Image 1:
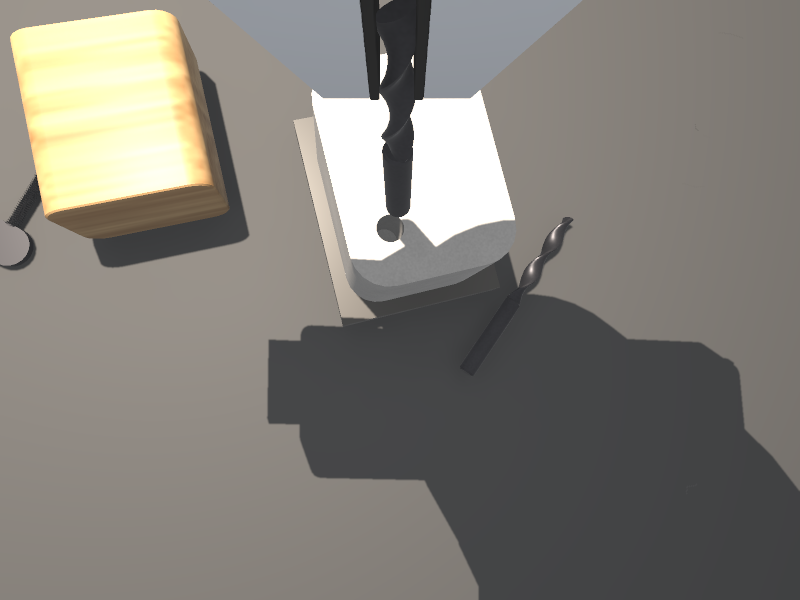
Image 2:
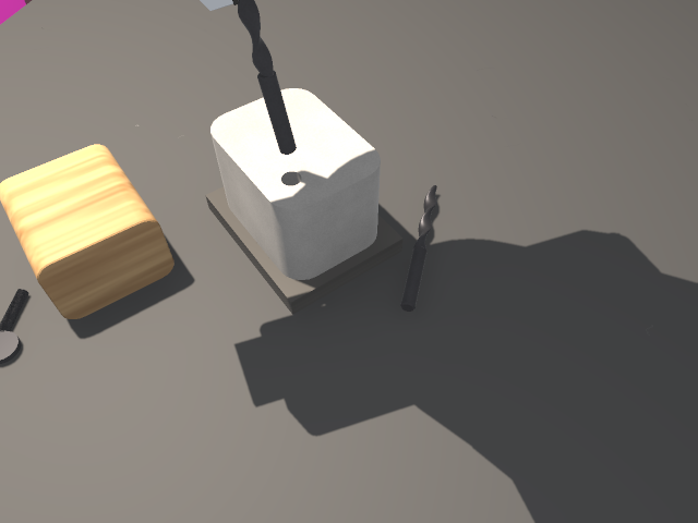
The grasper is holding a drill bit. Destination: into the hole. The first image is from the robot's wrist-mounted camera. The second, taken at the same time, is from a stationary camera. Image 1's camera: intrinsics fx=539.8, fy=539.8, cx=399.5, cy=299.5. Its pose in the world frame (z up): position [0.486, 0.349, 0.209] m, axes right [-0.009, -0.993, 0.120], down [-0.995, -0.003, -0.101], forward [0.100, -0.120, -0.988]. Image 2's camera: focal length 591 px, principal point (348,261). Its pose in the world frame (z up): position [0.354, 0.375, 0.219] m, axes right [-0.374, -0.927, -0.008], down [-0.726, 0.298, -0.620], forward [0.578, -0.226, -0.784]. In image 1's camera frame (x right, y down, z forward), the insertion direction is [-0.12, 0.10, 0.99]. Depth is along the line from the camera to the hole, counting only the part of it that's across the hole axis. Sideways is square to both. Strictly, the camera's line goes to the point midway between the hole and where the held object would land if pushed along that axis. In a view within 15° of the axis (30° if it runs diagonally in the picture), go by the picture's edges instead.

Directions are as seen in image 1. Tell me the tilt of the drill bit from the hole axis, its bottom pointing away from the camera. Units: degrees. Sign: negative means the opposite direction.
-2
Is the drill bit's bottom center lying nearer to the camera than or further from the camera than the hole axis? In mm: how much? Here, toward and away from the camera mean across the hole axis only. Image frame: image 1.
Further, 3 mm
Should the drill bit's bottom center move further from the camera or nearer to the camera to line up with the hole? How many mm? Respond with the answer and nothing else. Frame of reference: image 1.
Nearer, 3 mm
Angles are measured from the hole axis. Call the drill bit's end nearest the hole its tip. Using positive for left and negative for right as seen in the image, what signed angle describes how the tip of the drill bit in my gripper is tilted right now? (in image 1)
-8°
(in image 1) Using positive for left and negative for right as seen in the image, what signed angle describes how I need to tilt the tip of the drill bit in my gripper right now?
8°
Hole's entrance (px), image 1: (390,228)
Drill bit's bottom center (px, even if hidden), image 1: (398,206)
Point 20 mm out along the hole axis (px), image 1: (398,210)
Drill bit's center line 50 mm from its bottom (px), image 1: (397,109)
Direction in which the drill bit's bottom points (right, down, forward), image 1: [0.00, 0.18, 0.98]
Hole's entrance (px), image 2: (291,178)
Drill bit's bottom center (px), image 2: (288,150)
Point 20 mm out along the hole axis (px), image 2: (286,139)
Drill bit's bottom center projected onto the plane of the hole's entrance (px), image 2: (291,172)
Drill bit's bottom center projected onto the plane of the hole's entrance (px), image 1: (393,217)
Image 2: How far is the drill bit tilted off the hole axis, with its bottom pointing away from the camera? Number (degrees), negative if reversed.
-3
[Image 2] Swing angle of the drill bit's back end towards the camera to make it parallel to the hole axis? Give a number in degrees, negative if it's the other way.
3
